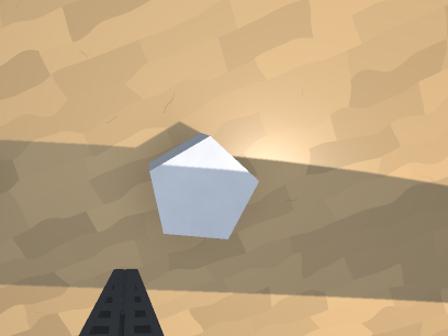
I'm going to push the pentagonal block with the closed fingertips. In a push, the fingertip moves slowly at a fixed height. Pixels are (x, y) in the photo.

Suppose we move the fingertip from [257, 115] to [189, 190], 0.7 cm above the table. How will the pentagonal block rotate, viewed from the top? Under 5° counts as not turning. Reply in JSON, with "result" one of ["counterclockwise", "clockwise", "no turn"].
{"result": "no turn"}
